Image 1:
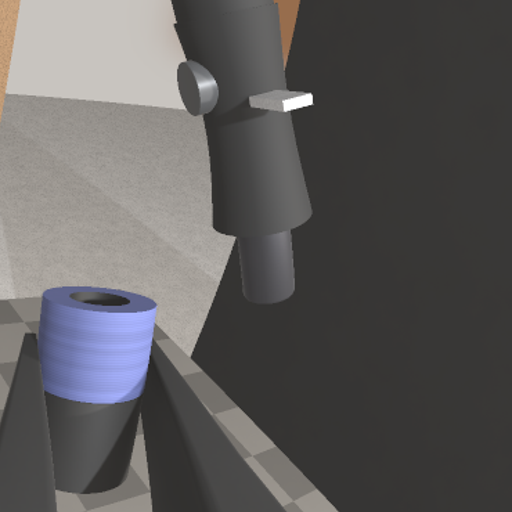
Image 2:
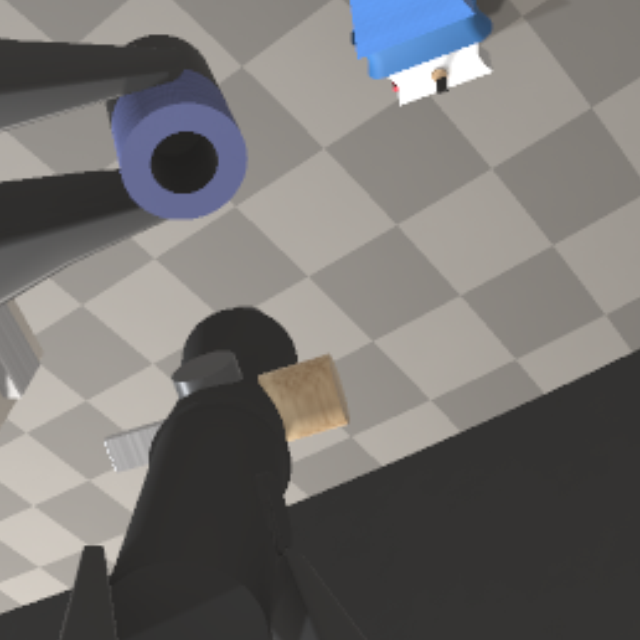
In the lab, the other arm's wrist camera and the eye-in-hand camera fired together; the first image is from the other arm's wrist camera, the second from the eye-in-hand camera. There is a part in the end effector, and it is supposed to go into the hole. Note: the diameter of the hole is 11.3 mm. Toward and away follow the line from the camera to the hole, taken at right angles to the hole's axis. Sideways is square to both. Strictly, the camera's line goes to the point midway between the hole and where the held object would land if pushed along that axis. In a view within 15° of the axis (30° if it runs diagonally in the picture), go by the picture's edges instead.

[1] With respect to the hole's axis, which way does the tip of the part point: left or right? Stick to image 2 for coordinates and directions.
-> Right
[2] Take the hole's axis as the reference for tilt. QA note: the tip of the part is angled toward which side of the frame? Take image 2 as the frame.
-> Right
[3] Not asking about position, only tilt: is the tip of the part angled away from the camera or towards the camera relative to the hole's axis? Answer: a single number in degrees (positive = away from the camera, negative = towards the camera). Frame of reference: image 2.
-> +18
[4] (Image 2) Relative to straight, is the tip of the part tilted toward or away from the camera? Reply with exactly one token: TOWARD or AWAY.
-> AWAY
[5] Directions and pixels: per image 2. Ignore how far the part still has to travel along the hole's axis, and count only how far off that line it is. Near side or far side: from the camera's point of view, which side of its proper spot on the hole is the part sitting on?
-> Far side
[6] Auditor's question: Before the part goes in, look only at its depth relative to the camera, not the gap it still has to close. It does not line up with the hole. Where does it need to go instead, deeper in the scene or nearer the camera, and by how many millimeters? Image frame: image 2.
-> Nearer the camera, 34.2 mm
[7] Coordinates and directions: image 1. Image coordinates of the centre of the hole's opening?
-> [99, 298]
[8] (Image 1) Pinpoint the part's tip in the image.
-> [269, 292]
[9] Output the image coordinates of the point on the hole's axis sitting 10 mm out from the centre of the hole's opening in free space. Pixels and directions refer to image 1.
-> [105, 244]
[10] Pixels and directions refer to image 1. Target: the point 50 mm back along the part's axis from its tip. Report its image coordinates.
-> [228, 28]
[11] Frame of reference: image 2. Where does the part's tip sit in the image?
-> [245, 333]
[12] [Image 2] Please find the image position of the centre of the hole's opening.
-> [184, 163]
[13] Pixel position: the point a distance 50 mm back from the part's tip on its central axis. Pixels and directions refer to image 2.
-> [221, 457]
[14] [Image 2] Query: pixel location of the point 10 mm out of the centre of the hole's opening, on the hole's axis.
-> [193, 190]
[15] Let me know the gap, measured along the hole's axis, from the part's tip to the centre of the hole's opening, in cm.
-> 0.27 cm
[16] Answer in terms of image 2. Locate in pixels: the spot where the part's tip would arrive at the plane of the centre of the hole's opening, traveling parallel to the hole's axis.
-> [242, 324]
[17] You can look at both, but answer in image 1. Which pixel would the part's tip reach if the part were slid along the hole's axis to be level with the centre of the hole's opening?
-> [267, 306]
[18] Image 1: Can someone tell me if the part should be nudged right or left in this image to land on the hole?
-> It should be nudged left.
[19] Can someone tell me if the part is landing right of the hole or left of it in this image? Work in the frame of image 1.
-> It's landing right of it.
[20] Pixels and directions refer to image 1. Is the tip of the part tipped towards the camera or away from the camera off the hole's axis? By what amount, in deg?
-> Away, 15°
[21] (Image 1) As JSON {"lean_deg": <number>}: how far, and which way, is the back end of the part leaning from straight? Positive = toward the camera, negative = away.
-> {"lean_deg": 15}
